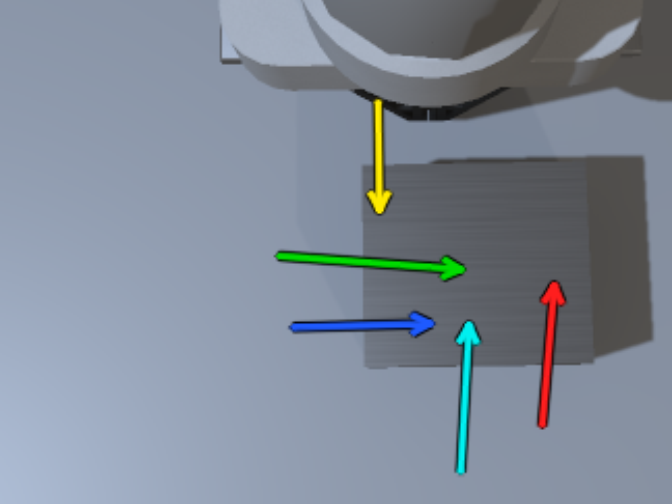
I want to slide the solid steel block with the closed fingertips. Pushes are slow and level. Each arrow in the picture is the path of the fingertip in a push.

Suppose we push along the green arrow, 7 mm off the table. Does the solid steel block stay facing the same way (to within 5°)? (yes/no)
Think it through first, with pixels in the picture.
The push goes from (279, 255) to (460, 269).
In the picture, it goes mostly right.
The center of mass is at (473, 269). Projected to the push's height, it's at (471, 273).
The push's line passes through the center of mass.
Pushing right, through the center of mass, slides it with almost no turn.
Answer: yes
